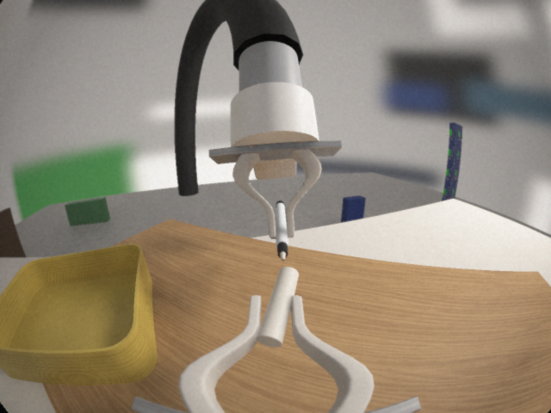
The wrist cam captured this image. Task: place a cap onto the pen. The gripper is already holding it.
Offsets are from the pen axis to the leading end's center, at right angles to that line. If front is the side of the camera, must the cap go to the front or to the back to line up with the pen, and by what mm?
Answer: To the front, 3.3 mm.

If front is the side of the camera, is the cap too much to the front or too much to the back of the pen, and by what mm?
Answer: Too much to the back, 3.3 mm.

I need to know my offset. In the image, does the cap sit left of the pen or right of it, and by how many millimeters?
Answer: Right of it, 2.8 mm

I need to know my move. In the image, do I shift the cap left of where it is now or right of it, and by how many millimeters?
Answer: Left of it, 2.8 mm

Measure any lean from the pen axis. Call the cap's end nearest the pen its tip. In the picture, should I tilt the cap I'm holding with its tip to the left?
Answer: Yes

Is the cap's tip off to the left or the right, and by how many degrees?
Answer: The right, 14°

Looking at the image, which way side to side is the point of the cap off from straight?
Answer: Right

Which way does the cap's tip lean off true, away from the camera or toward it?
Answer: Toward
